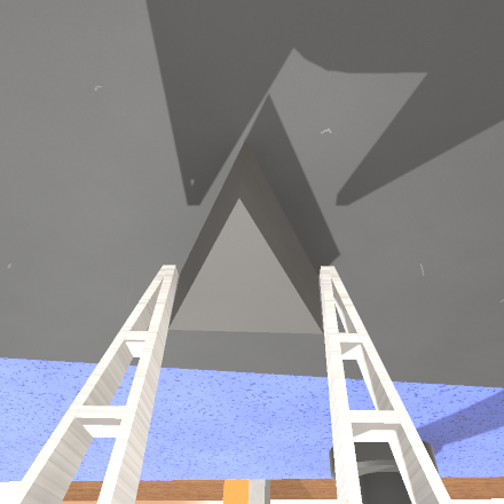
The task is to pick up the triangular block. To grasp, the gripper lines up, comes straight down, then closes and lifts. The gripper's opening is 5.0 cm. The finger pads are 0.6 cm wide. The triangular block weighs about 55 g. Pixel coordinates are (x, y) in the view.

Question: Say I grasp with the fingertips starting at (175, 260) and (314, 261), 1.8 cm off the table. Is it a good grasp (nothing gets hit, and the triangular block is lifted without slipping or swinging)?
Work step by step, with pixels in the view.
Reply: Way in: clear.
The fingers overlap it by 1.1 cm from their tips.
Width at the pads: 3.7 cm
Once gripped, the pads press on it about 25° from head-on.
Weight: about 55 g
Center of mass: (246, 266), 0.7 cm horizontally from the middle of where it's gripped
The pads can hold that.
Answer: Yes
